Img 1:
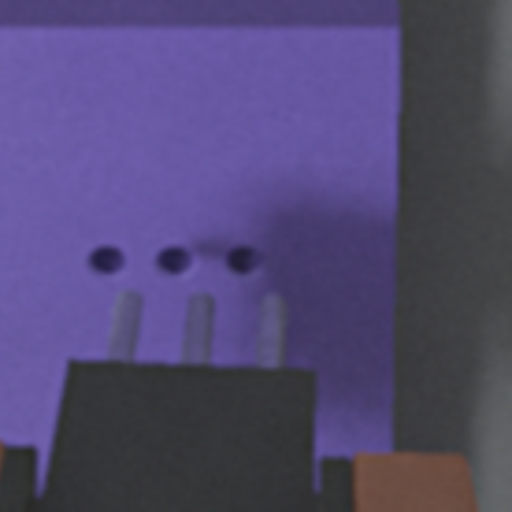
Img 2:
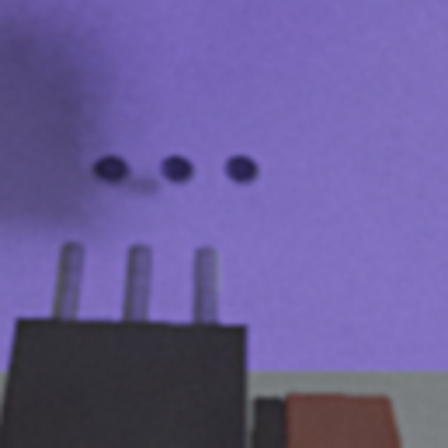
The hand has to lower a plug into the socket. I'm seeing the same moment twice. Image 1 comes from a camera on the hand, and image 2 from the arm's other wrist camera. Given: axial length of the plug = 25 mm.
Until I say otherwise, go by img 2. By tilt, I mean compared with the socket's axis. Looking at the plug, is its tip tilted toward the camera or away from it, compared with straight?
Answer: toward
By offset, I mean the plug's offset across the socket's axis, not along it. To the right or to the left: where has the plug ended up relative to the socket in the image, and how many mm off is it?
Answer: To the left, 2.2 mm
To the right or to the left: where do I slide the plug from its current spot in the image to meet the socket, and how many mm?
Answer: To the right, 2.2 mm
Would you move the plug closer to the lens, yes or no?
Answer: Yes
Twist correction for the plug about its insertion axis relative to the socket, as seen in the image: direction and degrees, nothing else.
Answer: counterclockwise 3°
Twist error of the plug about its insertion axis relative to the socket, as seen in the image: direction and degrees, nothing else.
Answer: clockwise 3°
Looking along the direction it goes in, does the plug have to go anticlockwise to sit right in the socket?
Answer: Yes
